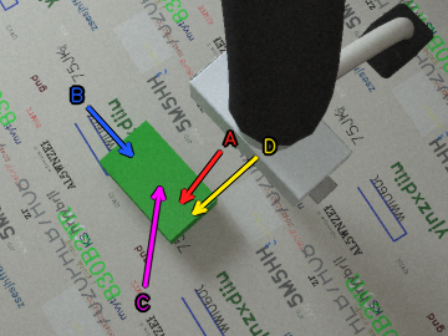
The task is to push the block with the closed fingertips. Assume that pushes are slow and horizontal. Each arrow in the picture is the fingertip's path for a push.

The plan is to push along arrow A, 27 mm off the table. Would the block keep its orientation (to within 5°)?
No.
